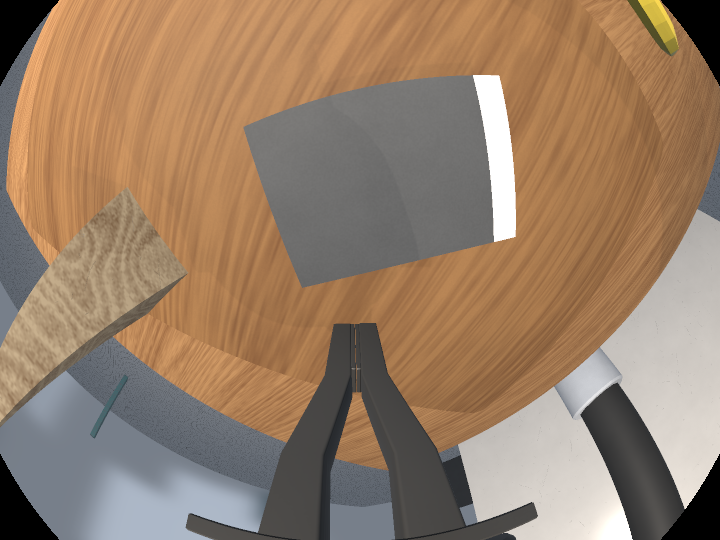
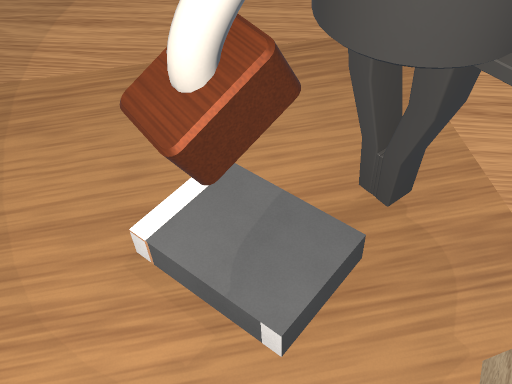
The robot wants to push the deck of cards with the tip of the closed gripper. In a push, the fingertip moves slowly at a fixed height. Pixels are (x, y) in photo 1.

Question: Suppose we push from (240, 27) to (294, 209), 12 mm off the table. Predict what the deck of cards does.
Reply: It slides, and turns counterclockwise by about 35° (seen from above).
